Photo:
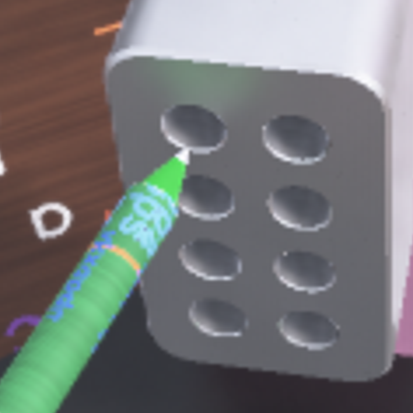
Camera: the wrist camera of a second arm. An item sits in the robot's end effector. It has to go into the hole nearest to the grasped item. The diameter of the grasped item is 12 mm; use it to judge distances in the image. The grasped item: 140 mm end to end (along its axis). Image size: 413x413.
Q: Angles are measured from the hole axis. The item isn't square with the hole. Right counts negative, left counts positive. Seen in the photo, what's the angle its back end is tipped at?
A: 12°

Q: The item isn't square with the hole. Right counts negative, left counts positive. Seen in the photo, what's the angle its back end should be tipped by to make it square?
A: -12°

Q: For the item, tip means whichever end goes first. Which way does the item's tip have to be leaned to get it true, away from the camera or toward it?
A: Away

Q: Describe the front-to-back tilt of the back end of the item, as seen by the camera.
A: Leaning away from the camera
